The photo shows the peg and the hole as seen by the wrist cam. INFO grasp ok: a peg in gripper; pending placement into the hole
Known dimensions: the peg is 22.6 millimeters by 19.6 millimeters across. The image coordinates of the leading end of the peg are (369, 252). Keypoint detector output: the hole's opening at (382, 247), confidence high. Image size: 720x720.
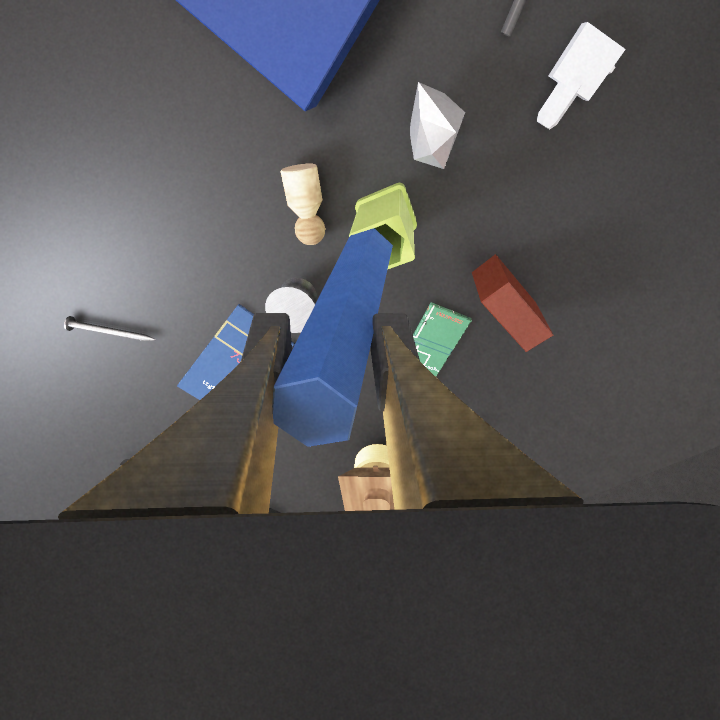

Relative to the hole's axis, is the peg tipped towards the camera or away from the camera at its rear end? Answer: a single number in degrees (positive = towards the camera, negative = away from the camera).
+1
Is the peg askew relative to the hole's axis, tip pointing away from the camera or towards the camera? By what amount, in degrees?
away, 1°
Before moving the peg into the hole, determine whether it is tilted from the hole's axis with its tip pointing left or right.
right
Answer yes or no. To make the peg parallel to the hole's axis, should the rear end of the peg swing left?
no
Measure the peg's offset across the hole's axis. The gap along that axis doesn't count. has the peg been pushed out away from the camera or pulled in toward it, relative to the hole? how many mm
pulled in toward the camera, 1.3 mm
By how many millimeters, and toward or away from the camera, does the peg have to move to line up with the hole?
1.3 mm away from the camera.
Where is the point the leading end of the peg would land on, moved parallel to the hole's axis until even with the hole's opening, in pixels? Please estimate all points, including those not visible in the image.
(371, 242)
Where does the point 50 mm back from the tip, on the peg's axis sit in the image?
(352, 300)
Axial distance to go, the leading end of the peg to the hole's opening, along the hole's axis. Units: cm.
1.25 cm
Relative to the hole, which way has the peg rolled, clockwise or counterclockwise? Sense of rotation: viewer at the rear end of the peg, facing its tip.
clockwise
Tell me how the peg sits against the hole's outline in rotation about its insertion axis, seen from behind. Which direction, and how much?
Clockwise, 3 degrees
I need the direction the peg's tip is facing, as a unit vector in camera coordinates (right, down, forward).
[0.14, -0.56, 0.82]
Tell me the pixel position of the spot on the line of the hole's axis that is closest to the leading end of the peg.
(380, 256)
